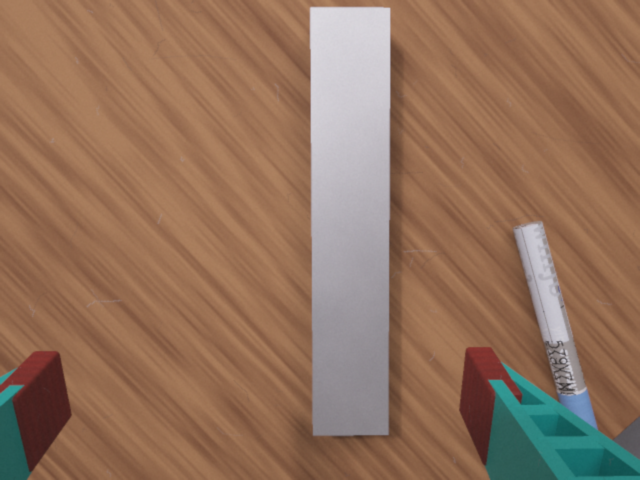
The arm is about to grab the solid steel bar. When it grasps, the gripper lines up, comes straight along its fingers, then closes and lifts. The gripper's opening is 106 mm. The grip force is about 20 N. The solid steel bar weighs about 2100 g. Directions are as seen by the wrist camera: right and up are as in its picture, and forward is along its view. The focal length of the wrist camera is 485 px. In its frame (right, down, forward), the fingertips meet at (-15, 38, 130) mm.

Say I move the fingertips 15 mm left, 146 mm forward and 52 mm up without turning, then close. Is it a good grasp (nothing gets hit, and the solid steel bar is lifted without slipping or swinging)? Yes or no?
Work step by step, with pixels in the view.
Open fingertips: (174, 216) and (360, 215)
Their height above the table: 7 mm
Way in: a finger hits the solid steel bar at (375, 246).
Answer: No
